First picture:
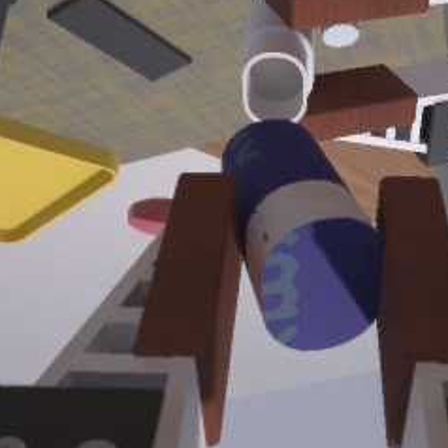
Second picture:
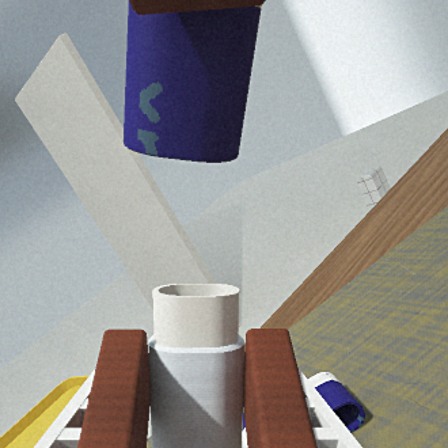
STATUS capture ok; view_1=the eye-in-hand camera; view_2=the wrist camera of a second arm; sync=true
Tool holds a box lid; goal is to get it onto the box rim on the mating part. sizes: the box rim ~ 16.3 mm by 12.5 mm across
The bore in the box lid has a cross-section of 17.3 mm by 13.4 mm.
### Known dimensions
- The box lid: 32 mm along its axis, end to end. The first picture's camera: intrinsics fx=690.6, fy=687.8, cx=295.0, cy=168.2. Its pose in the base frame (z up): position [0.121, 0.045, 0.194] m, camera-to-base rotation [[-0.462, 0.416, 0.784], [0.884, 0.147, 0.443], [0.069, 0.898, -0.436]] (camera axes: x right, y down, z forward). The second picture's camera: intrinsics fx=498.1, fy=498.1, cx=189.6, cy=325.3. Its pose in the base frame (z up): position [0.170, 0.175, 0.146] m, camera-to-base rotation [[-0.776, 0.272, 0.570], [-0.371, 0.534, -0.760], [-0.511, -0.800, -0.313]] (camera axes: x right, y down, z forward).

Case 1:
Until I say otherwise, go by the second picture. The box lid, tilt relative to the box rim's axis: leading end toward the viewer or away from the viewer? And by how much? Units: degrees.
16° away

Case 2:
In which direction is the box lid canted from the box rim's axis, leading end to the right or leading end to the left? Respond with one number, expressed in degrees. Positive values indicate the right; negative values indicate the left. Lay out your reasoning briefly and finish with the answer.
Leading end at (181, 149)
20 mm back along its center line: (193, 15)
If it were straight, that would be at (179, 20)
The difference has a component of 14.6 px to the right
At about 6.25 px/mm, that's 14.6 / 6.25 = 2.3 mm
Its tail end leans asin(2.3 / 20) = 7° that way, so its leading end points to the left
Answer: -7

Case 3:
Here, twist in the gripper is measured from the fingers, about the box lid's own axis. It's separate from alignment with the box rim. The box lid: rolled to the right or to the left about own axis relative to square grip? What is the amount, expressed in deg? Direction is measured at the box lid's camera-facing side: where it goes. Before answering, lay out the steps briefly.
Across its leading end, its midline runs from (123, 142) to (237, 155)
Square in the fingers, that would run from (123, 142) to (238, 156)
So it's rolled about 1° to the right
Answer: 1° right

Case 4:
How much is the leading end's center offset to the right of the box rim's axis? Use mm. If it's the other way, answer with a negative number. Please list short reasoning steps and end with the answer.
Leading end at (181, 149), box rim at (196, 289)
Gap along the axis ≈ 25.2 mm
Pushed straight on, it lands at (182, 290)
Its miss has a component of 13.1 px to the left
Scale that way ≈ 5.27 px/mm
Offset = 13.1 / 5.27 = 2.5 mm
Answer: -2.5
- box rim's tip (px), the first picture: (275, 91)
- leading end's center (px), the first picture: (270, 174)
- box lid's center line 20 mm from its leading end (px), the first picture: (301, 237)
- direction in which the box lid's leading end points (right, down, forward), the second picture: [-0.11, 0.85, 0.52]
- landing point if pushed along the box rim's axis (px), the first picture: (277, 102)
